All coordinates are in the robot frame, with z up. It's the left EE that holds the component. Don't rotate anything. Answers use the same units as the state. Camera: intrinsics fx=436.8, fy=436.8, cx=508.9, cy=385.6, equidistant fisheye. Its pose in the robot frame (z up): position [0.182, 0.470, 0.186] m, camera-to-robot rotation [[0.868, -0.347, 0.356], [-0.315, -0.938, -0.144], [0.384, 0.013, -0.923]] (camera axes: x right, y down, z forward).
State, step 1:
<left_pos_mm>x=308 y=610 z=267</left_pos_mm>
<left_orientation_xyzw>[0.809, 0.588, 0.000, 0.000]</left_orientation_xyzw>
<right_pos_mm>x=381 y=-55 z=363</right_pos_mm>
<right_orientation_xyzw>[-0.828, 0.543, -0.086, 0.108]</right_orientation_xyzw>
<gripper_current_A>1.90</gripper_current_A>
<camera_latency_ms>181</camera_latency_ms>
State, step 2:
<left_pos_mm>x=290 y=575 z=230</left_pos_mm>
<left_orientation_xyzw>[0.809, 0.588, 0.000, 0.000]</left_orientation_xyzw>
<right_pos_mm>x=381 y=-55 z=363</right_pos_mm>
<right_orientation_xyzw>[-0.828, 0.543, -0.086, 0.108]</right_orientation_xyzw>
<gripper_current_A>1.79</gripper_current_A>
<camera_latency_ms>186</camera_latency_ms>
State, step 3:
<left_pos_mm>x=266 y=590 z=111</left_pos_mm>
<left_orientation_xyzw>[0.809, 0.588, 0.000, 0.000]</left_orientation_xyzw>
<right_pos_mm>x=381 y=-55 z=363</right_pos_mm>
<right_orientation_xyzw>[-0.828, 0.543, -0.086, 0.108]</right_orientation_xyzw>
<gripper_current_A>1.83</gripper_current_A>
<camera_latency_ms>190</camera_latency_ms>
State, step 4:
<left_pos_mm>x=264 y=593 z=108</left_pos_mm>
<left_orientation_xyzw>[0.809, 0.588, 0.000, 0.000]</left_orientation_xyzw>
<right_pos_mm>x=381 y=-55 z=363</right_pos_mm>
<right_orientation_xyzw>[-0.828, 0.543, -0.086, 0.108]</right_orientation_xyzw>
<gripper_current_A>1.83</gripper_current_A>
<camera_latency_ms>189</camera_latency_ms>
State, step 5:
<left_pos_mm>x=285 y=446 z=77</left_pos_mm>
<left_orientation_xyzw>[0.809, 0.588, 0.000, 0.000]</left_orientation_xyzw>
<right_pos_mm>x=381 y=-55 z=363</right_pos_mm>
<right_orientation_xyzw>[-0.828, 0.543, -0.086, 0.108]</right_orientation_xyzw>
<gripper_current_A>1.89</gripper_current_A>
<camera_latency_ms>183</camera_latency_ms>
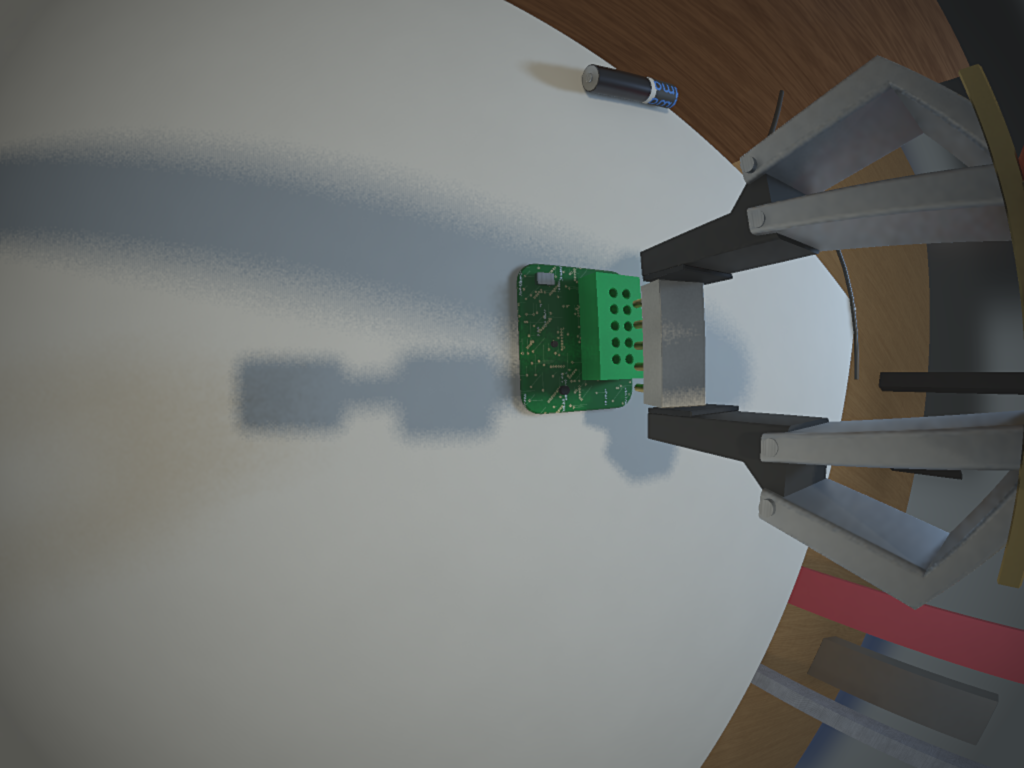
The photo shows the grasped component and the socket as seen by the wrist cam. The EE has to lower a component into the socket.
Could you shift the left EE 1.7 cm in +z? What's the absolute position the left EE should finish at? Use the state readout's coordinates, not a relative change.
x=285 y=446 z=94
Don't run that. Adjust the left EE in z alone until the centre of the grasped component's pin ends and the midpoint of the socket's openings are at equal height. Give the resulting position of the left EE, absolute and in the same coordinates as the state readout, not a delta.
x=285 y=446 z=39
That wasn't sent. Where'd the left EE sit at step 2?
x=290 y=575 z=230
